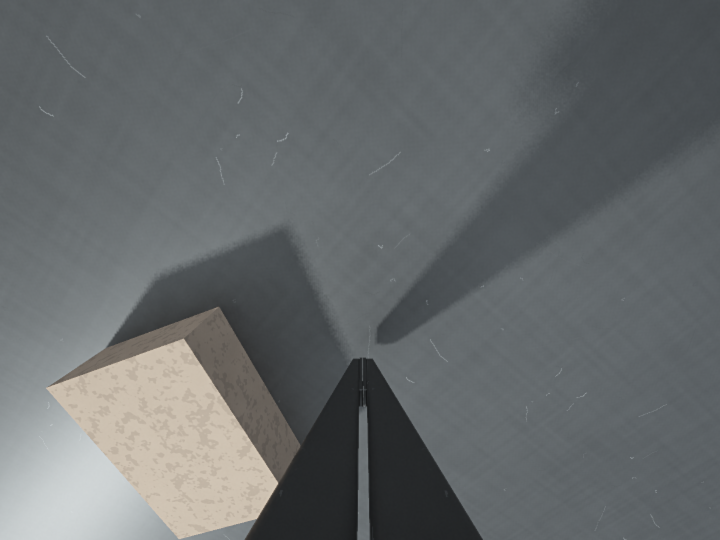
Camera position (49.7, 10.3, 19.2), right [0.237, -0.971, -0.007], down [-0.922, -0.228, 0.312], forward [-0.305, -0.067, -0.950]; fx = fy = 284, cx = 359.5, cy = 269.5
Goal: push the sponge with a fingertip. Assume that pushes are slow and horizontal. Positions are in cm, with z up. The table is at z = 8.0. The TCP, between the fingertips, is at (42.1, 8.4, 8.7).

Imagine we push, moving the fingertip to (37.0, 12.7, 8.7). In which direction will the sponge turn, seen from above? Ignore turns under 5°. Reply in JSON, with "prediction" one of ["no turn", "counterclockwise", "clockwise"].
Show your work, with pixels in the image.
The push goes from (362, 364) to (251, 434).
In the image, it goes mostly left.
The center of mass is at (198, 427). Projected to the push's height, it's at (205, 416).
The push's line passes below the center of mass.
Pushing left, below the center of mass, turns it clockwise.
Answer: {"prediction": "clockwise"}

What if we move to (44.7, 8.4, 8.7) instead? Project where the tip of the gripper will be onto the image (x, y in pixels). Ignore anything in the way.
(378, 313)
